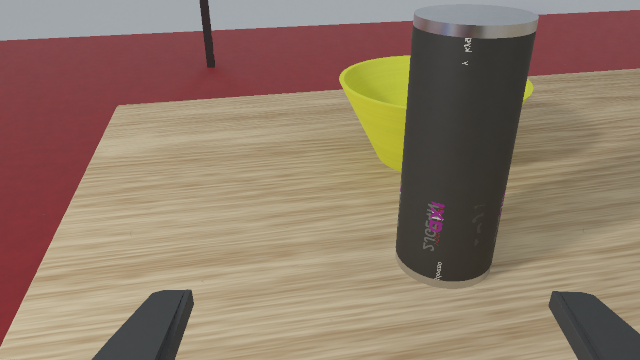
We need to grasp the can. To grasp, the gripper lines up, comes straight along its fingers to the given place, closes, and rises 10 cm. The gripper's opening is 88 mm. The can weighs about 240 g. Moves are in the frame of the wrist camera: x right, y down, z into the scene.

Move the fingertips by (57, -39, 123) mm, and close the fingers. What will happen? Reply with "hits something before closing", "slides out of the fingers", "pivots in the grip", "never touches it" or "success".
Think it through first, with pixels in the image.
Open fingertips: (370, 159) and (548, 158)
Their height above the table: 66 mm
Way in: clear.
The fingers overlap it by 20 mm from their tips.
Width at the pads: 50 mm
Once gripped, the pads press on it about 15° from head-on.
Weight: about 240 g
Center of mass: (456, 151)
The pads can hold that.
Answer: success

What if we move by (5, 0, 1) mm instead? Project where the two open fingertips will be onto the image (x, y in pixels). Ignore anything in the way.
(214, 295) and (569, 297)

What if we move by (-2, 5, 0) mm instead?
(183, 317) and (539, 319)

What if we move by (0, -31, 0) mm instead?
(193, 171) and (549, 171)

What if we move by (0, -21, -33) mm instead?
(146, 221) and (636, 222)

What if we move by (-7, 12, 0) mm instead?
(165, 344) and (522, 347)
